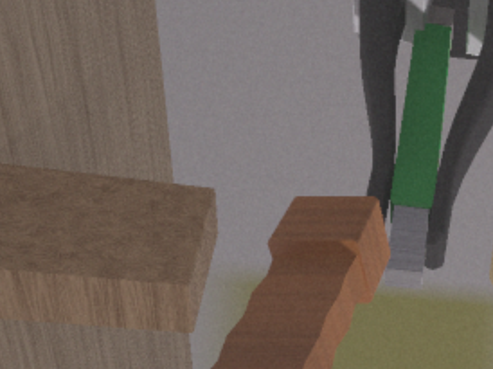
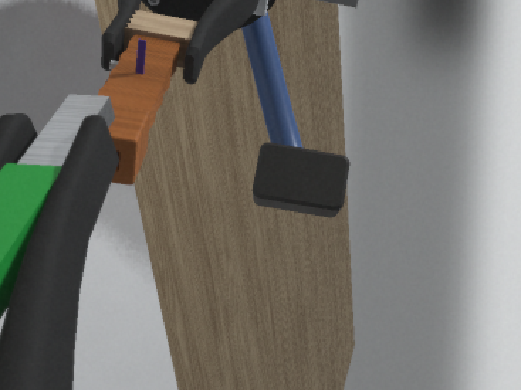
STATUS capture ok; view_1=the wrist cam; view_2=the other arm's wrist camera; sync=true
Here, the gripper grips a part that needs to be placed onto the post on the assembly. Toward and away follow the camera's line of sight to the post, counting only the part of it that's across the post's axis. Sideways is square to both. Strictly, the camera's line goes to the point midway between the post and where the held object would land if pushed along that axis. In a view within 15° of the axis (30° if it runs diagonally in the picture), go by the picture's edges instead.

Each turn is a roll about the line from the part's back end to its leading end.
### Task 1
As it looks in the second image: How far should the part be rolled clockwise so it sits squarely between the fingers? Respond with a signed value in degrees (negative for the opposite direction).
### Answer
-1
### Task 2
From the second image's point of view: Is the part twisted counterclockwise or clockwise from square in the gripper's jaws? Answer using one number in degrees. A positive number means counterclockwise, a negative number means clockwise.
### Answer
-1
